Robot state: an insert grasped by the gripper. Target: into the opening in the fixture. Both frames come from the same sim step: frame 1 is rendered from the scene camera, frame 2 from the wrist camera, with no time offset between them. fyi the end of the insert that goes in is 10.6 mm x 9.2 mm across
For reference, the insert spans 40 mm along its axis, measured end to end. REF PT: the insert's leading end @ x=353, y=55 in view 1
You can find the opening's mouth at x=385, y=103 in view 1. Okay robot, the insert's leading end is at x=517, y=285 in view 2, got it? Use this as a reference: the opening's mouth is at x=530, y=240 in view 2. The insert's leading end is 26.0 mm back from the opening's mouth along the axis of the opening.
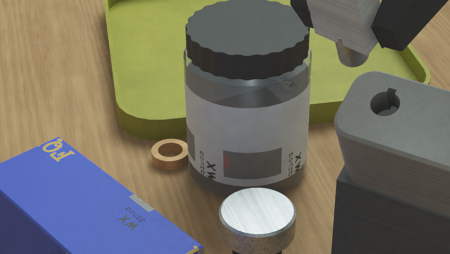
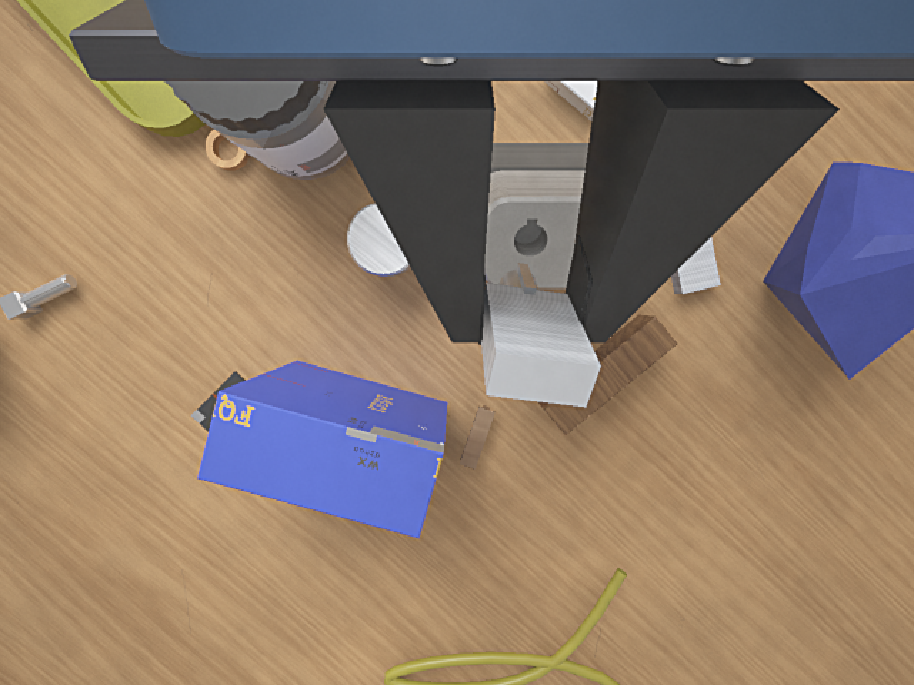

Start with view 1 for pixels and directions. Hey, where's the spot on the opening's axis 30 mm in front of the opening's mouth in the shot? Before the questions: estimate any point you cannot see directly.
x=375, y=47

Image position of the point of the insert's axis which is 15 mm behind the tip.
x=347, y=24

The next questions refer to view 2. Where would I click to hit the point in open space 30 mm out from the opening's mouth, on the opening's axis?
x=547, y=284

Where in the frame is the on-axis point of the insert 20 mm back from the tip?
x=528, y=326

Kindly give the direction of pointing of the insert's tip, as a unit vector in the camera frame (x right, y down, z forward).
[-0.01, -0.52, 0.85]

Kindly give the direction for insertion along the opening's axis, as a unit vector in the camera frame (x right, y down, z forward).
[0.00, -0.52, 0.86]

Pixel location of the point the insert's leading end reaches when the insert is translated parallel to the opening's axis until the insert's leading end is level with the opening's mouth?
x=507, y=247

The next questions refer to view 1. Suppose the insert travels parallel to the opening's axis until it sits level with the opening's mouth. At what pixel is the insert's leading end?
x=364, y=103

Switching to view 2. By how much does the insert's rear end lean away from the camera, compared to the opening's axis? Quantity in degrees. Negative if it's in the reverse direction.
0.3

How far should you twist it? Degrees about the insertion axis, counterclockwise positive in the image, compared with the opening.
+8.9

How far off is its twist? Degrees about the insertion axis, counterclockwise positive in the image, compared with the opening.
-8.9
